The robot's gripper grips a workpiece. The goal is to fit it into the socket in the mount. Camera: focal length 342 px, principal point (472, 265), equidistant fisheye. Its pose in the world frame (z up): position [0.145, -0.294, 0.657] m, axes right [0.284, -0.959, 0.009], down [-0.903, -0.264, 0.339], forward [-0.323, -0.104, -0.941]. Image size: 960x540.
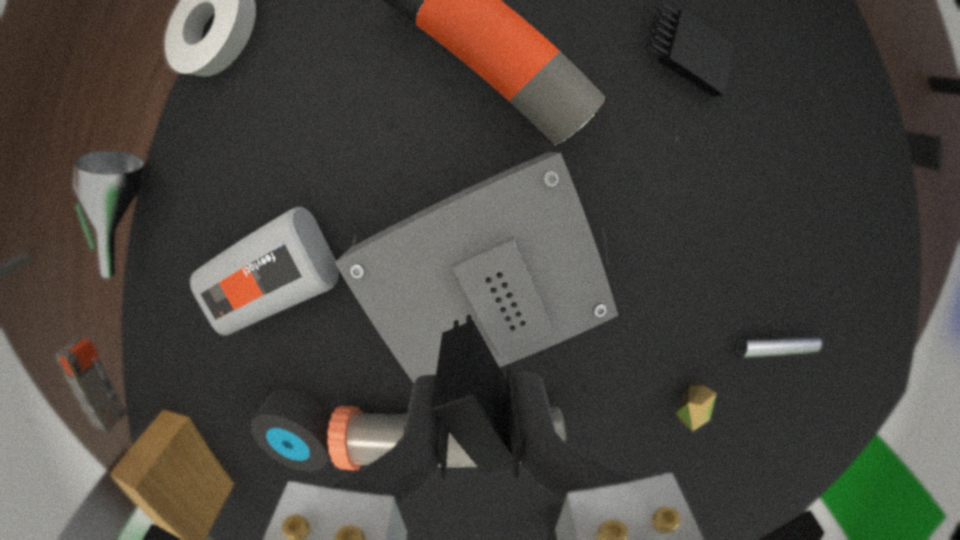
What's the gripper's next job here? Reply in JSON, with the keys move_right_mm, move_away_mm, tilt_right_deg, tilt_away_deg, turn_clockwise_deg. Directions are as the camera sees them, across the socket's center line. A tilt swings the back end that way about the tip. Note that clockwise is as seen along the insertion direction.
{"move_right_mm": 9.4, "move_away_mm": -4.1, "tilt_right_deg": 1, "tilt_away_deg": 0, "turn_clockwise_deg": 0}
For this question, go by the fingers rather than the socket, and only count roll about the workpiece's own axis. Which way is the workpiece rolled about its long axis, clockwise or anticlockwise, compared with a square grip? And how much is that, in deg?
anticlockwise, 24 degrees
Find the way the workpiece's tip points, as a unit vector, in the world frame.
[0.01, -0.01, -1.00]
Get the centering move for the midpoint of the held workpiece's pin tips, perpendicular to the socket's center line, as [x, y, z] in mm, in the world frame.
[7.6, -6.8, 0.0]
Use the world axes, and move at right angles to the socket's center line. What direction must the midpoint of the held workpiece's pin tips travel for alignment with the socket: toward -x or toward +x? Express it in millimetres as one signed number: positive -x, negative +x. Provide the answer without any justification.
-7.6
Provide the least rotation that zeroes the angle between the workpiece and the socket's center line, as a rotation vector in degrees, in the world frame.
[1, 1, 0]
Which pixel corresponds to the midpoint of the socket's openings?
(506, 302)
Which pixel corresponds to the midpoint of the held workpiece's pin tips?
(477, 345)
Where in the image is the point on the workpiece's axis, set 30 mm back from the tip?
(479, 431)
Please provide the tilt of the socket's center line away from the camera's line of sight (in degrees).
27 degrees
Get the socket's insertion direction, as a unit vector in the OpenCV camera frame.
[-0.01, -0.34, 0.94]
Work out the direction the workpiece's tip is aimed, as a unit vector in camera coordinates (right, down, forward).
[0.00, -0.34, 0.94]
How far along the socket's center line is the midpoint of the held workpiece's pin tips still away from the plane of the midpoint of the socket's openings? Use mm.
14.5 mm
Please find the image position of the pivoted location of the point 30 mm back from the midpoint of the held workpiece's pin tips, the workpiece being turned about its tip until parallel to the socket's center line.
(481, 430)
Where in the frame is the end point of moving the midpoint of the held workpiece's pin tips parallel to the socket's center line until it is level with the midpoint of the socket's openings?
(476, 319)
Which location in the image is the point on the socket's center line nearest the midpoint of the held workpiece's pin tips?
(511, 327)
